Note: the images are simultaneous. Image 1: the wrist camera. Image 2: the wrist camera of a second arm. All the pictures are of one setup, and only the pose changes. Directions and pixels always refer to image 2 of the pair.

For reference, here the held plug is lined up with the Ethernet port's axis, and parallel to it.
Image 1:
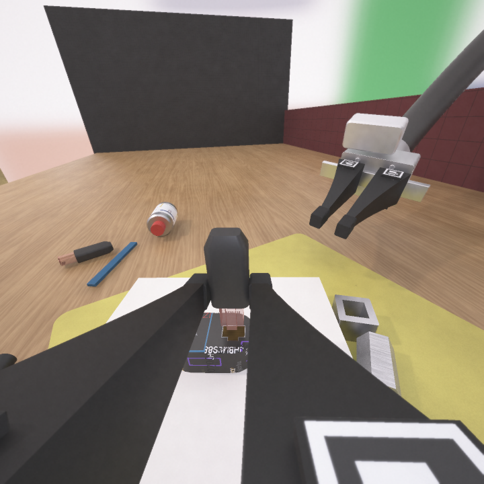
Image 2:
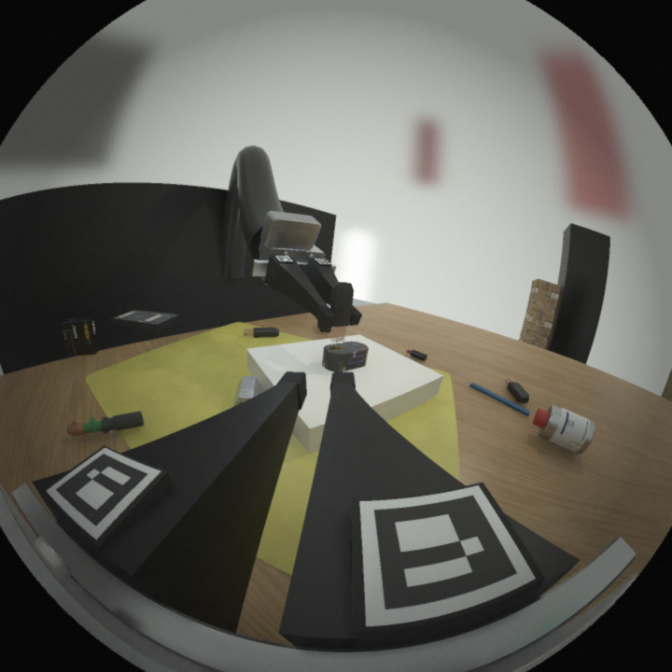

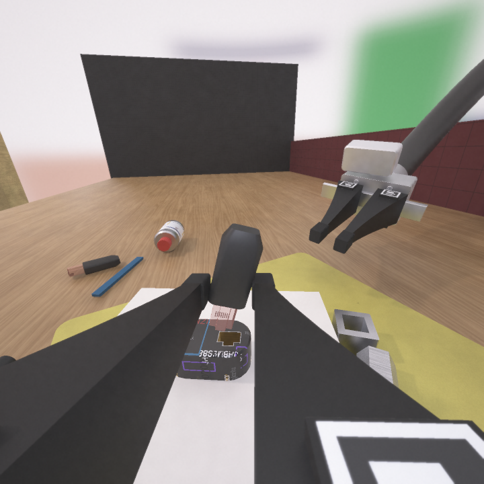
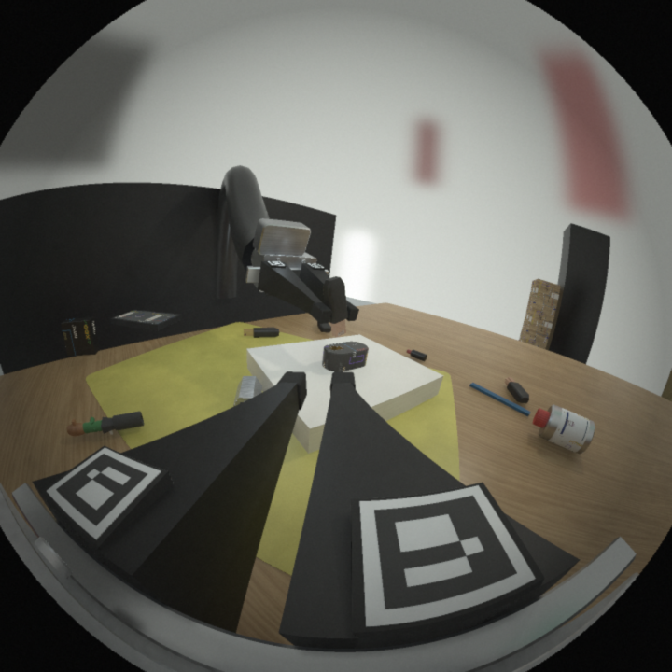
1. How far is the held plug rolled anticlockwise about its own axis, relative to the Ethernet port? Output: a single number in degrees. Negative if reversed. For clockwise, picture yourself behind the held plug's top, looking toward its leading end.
5

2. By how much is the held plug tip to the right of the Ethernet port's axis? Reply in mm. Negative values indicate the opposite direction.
1.0

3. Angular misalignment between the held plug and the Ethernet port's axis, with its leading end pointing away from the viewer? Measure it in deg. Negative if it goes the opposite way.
10
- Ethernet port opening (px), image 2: (336, 348)
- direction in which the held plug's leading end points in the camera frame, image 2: [0.10, 0.88, 0.46]

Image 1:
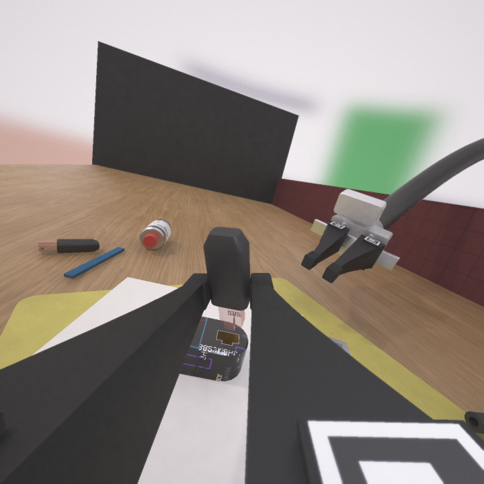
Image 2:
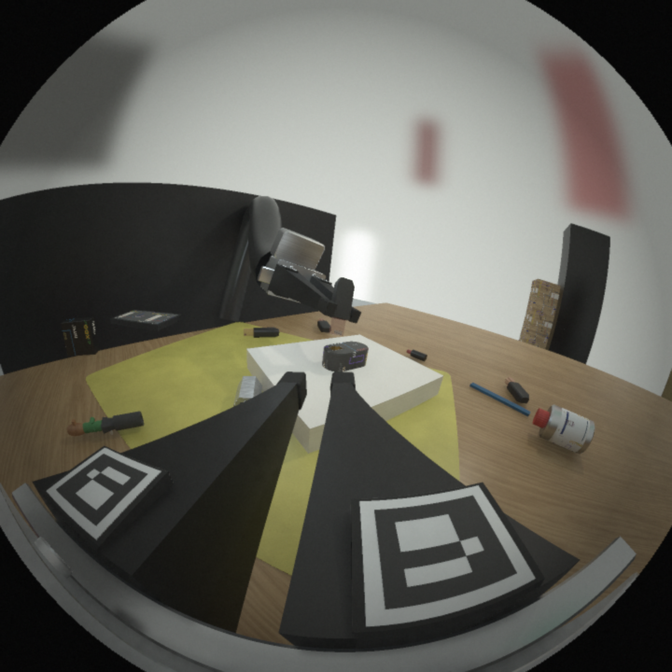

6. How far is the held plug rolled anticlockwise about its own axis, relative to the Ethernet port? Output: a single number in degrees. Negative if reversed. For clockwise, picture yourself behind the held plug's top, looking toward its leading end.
-14

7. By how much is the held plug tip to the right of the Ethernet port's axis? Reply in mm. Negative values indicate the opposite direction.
-1.8

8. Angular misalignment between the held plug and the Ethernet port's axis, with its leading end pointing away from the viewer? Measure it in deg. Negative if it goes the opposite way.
-20
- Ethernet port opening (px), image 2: (336, 348)
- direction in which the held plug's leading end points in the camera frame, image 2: [-0.17, 0.98, -0.03]

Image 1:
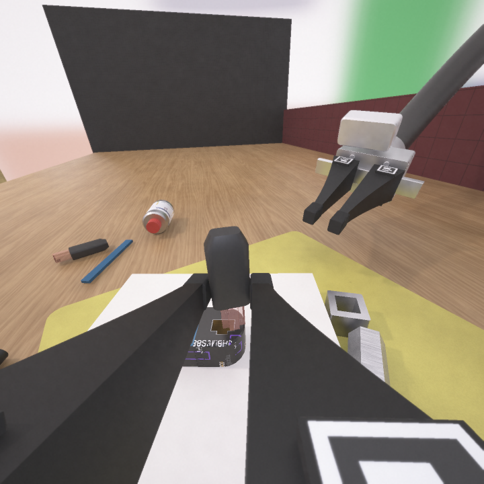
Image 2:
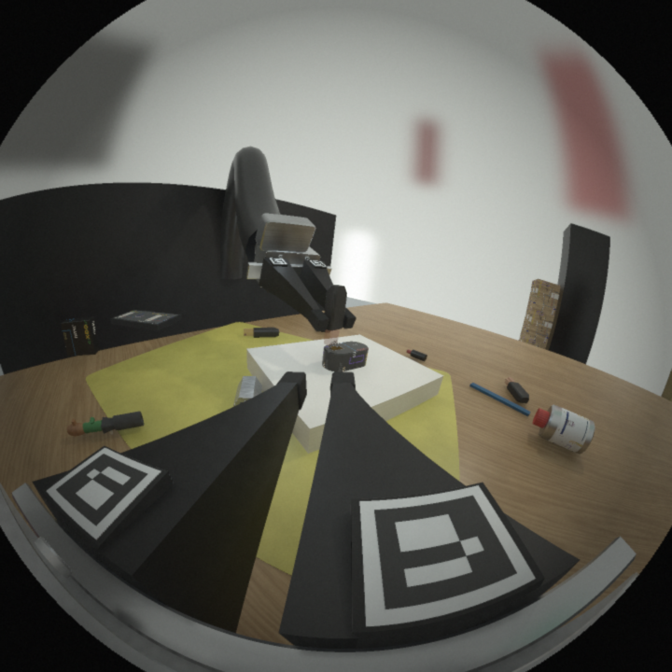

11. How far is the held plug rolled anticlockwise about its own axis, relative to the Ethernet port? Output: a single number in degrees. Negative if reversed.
14

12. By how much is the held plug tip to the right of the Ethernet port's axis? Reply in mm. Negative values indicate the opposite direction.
-5.7

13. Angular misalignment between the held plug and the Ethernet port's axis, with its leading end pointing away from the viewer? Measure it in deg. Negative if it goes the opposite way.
0
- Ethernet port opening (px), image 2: (336, 348)
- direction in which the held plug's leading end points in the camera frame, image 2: [-0.12, 0.94, 0.31]

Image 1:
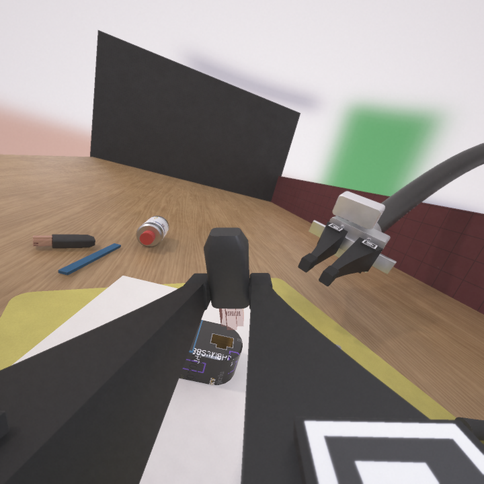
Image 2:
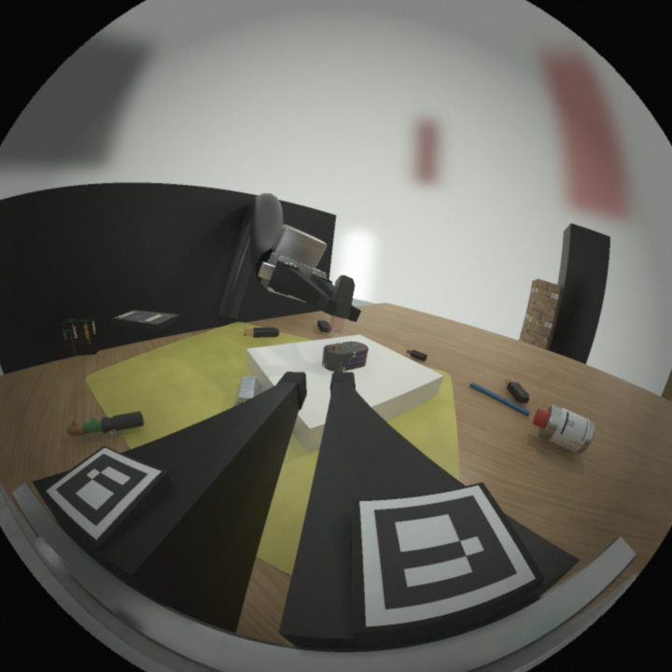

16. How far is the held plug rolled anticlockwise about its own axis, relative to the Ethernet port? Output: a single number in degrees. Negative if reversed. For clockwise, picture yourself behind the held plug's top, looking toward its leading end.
0

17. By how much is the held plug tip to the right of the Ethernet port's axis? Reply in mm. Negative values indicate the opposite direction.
-2.8

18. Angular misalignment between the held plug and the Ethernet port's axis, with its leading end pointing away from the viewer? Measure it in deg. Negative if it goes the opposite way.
-20
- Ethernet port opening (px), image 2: (336, 348)
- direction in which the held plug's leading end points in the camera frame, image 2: [-0.20, 0.98, -0.03]
